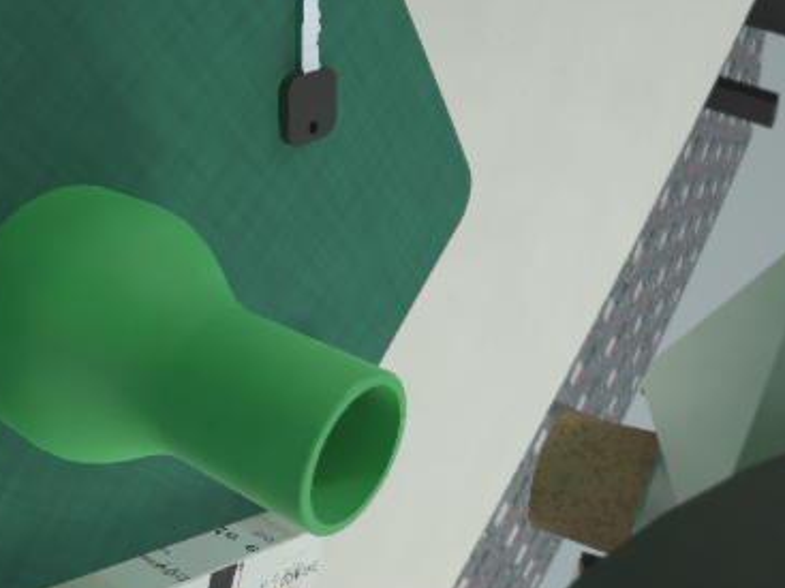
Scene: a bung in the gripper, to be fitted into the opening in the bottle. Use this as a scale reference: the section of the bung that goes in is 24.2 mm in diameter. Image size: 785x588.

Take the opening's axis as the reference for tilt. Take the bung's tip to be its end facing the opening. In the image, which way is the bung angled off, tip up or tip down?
Tip down
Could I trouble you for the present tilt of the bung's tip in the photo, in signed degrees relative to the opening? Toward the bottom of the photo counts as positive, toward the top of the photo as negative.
+7°
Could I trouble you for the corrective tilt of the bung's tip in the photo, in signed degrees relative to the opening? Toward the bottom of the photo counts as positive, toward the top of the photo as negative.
-7°
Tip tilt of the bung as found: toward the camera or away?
As found, the tip is tilted 3° away from the camera.
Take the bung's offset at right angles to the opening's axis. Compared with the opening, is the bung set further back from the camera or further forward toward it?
Further back
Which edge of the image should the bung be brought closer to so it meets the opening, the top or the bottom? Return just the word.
bottom
